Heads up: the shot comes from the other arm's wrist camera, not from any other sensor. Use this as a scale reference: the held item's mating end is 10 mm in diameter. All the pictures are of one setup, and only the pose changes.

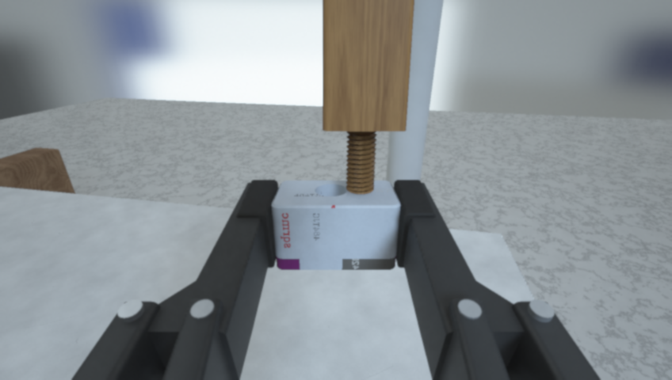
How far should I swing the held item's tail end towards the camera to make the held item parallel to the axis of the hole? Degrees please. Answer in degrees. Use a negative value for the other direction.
0

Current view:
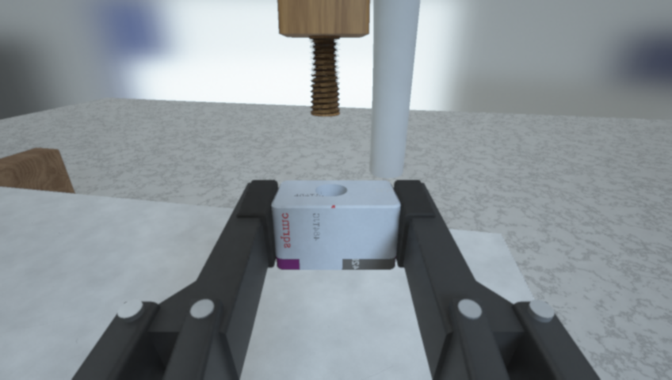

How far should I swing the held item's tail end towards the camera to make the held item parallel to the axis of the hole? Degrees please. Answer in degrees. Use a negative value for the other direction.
0

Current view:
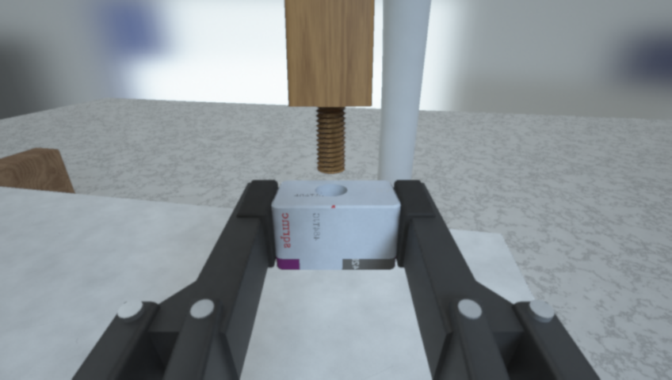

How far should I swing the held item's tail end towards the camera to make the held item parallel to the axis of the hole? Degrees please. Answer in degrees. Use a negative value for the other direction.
0
